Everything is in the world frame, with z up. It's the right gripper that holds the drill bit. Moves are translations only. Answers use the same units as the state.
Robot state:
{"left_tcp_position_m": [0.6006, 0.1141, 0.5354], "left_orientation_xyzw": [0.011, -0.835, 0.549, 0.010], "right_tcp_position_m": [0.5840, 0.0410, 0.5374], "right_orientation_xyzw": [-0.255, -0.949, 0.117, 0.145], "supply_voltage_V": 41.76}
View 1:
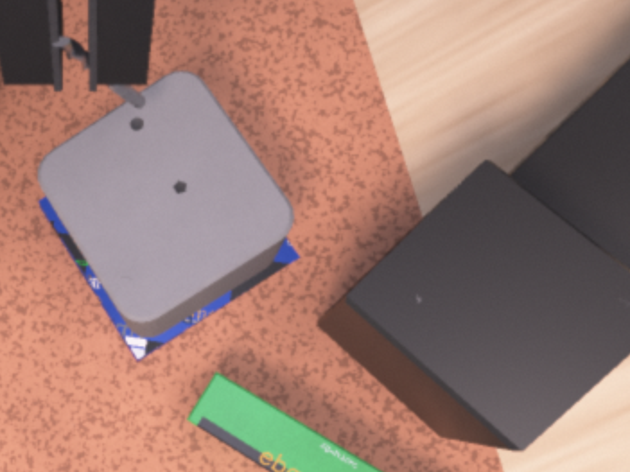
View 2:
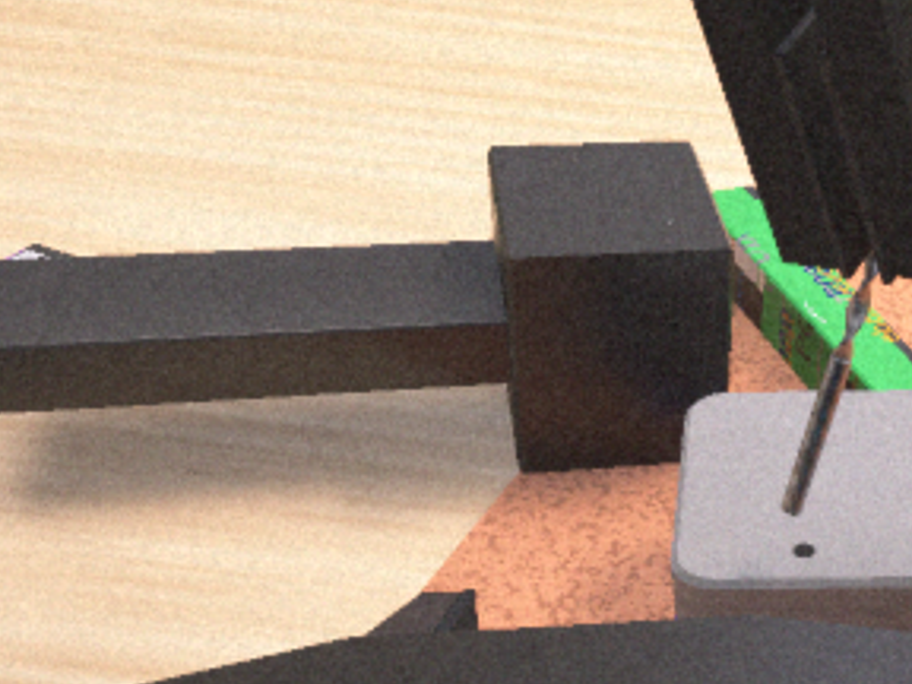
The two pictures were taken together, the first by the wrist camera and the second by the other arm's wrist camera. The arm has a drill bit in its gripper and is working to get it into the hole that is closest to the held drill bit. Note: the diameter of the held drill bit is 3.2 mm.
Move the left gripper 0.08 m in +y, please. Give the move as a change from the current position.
[0.0000, 0.0800, 0.0000]
